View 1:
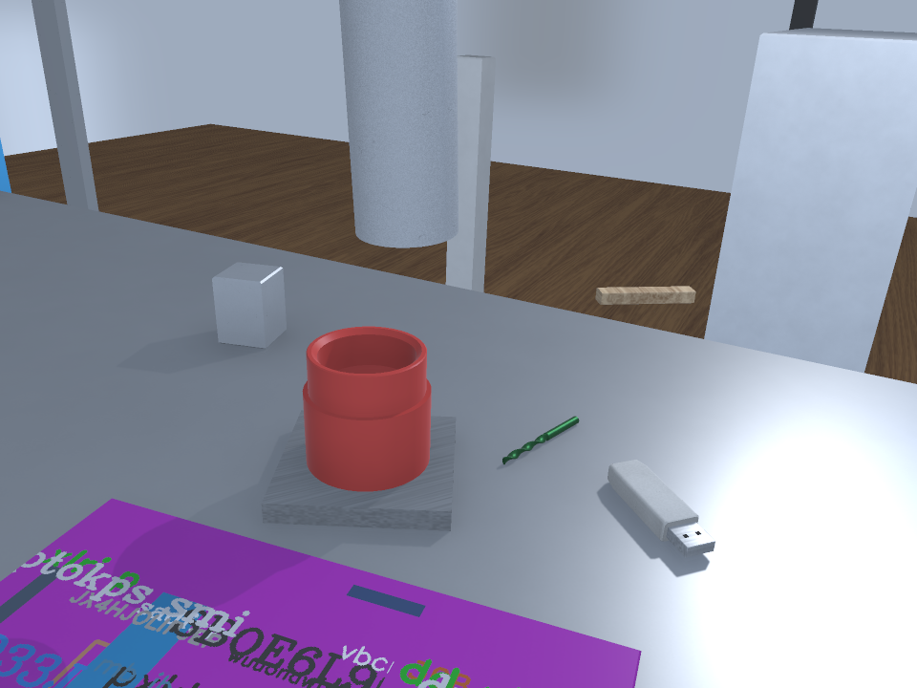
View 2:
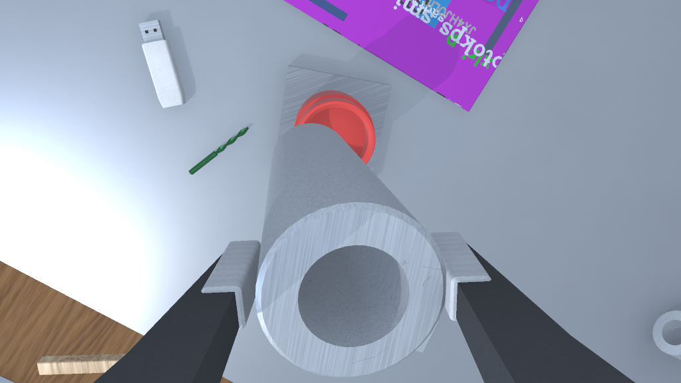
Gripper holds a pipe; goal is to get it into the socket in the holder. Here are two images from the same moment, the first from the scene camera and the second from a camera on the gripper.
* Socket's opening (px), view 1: [367, 349]
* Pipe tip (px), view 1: [407, 230]
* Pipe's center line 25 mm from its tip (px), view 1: [404, 160]
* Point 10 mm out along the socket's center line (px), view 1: [366, 324]
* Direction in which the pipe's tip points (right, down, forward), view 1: [0.01, 0.89, 0.45]
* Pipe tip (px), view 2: [311, 162]
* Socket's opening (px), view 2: [336, 140]
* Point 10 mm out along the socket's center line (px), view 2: [337, 144]
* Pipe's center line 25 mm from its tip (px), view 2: [314, 174]
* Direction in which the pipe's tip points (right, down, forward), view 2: [-0.13, -0.26, 0.96]
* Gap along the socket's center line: 0.0454 m
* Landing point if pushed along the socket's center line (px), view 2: [310, 143]
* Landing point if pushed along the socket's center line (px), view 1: [406, 346]
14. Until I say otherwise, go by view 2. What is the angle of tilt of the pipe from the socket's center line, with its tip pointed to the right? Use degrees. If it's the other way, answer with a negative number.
-2.9
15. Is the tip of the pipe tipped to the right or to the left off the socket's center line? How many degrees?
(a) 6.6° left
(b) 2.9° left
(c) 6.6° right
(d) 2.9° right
b
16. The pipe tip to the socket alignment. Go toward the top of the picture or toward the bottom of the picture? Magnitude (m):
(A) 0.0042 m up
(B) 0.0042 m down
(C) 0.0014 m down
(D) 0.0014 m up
D
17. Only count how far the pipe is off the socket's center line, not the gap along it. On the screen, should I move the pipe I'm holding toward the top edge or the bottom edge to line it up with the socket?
top
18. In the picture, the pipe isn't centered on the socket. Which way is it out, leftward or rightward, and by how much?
Leftward, 14.9 mm
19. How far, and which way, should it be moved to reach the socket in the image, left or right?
14.9 mm right
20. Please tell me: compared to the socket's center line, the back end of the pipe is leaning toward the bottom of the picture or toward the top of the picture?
Up
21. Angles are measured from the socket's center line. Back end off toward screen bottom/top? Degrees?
Toward screen top, 2.1°
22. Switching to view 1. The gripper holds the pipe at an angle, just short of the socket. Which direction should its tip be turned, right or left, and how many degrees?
Left, 2.7 degrees
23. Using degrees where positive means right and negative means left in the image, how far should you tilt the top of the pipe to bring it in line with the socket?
2.7°
